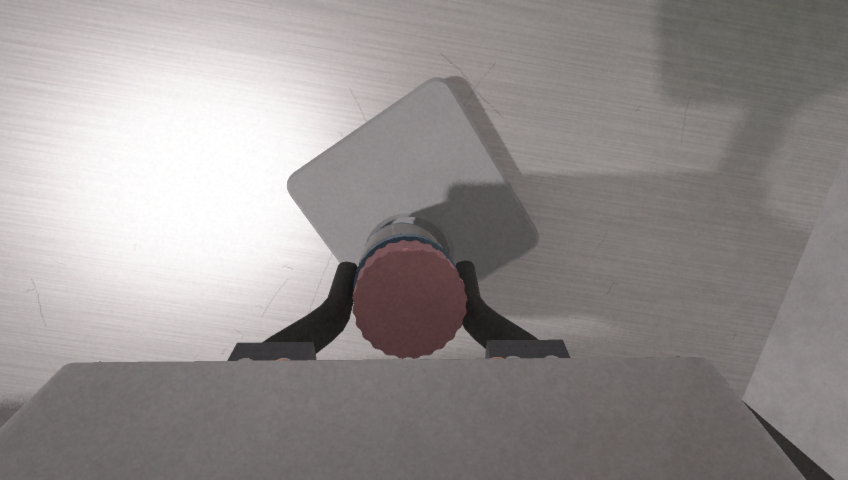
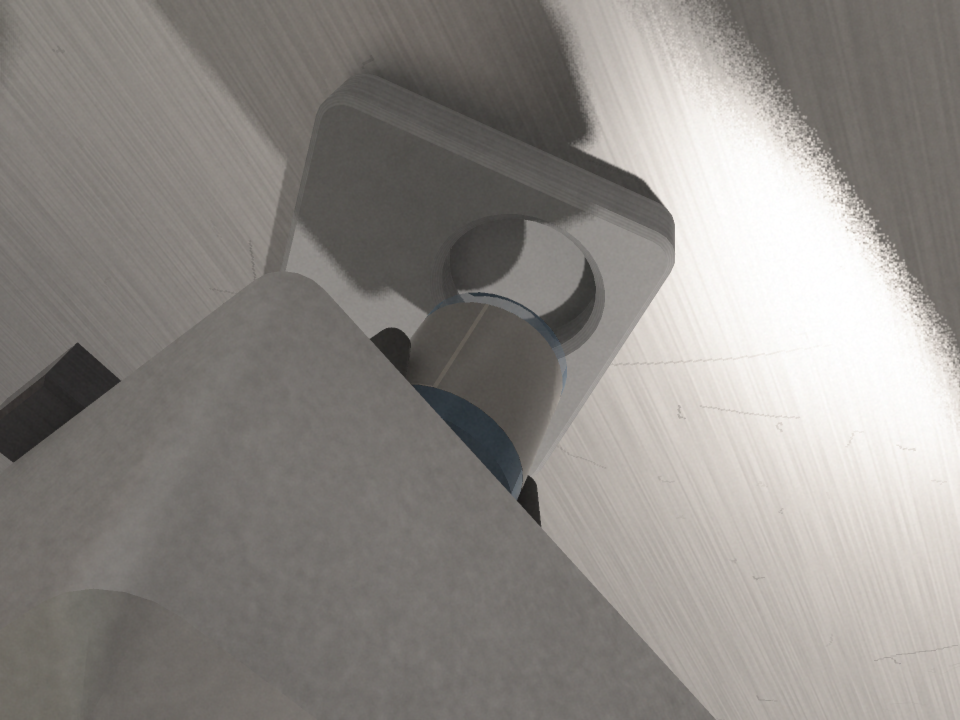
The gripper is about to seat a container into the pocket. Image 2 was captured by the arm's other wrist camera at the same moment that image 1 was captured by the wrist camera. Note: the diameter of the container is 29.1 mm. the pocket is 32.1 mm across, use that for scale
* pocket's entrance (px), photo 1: (409, 257)
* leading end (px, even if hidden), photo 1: (402, 262)
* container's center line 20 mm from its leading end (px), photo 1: (404, 275)
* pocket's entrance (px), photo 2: (515, 294)
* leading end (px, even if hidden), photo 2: (495, 353)
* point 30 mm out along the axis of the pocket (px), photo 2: (487, 387)
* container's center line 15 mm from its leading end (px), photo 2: (467, 401)
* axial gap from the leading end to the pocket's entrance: 16 mm
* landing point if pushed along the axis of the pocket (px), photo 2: (509, 308)
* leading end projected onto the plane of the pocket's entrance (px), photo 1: (404, 250)

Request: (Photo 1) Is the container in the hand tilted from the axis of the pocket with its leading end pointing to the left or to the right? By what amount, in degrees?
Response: 4 deg left

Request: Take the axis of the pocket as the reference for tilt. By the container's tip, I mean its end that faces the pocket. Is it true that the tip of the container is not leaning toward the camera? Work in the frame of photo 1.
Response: Yes

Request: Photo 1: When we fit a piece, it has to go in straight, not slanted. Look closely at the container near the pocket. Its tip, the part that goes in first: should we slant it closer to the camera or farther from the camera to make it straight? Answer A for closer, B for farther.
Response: A

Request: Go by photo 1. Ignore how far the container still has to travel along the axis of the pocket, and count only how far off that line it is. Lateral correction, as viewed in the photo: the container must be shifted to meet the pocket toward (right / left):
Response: Right

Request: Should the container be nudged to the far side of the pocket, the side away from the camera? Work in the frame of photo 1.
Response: Yes

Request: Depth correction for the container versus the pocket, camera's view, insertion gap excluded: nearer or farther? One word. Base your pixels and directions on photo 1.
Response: farther
